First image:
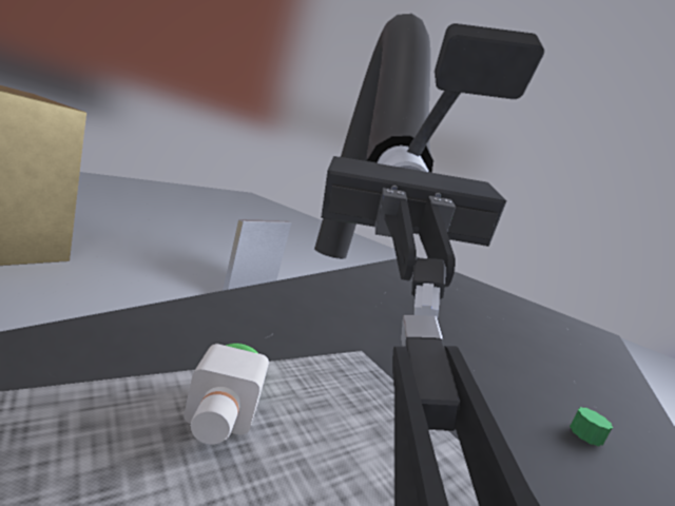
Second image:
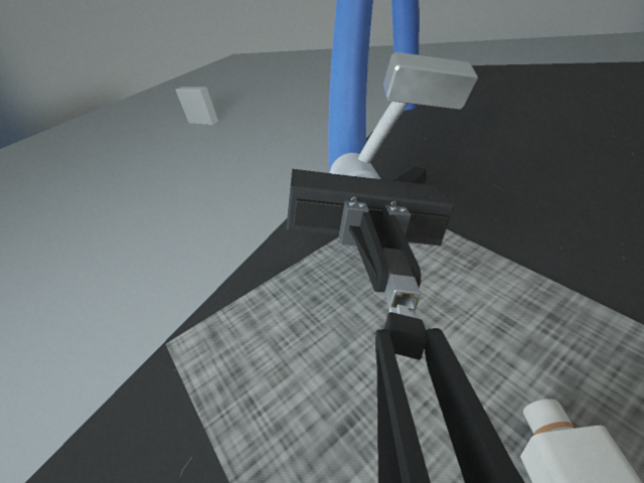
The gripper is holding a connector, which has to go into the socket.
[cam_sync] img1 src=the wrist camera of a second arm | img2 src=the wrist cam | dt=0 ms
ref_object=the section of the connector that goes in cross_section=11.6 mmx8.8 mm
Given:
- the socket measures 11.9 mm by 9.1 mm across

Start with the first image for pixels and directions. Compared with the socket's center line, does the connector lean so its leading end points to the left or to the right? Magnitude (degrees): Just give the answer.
Left, 13°

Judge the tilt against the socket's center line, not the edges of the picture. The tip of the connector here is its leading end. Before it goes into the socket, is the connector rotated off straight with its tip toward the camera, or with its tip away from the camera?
It's rotated with its tip away from the camera.

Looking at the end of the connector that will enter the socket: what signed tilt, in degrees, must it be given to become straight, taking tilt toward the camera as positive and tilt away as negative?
14°
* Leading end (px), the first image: x=426, y=312
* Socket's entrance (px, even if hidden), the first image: x=418, y=327
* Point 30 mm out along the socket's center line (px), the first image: x=411, y=294
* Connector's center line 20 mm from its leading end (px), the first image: x=428, y=283
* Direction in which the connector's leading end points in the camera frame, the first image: [-0.23, 0.66, -0.72]
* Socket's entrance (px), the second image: x=405, y=302
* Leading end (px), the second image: x=400, y=315
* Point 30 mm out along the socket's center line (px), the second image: x=417, y=341
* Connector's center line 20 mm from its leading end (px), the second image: x=403, y=331
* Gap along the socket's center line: 12.1 mm
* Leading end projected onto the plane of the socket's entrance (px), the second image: x=395, y=300
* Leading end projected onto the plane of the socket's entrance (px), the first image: x=429, y=327

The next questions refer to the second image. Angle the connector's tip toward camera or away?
toward
